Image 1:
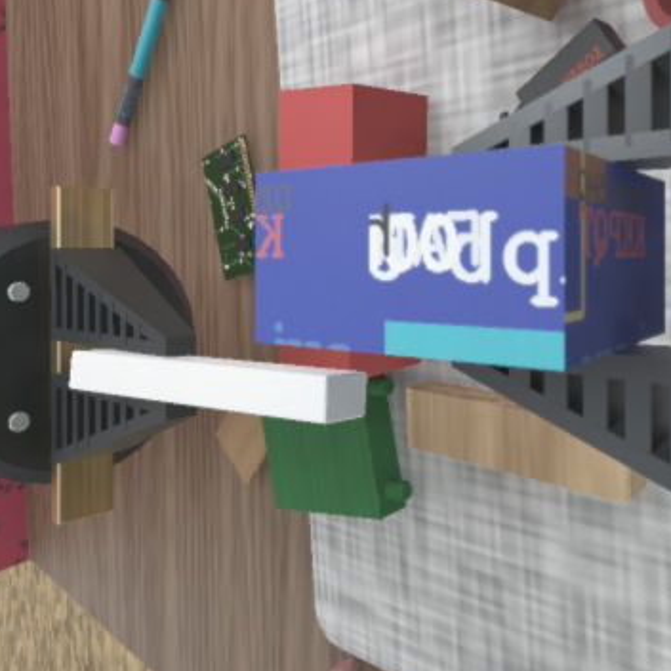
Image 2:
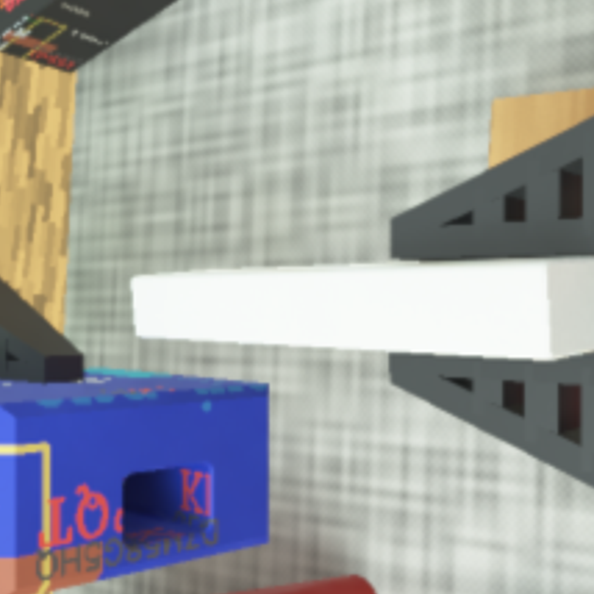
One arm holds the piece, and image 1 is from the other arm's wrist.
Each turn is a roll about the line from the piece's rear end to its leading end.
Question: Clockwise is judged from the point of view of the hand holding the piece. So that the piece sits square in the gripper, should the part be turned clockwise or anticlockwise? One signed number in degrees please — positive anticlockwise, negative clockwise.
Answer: -5
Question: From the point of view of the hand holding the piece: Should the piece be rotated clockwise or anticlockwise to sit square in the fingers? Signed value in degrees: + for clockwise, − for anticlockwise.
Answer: 5
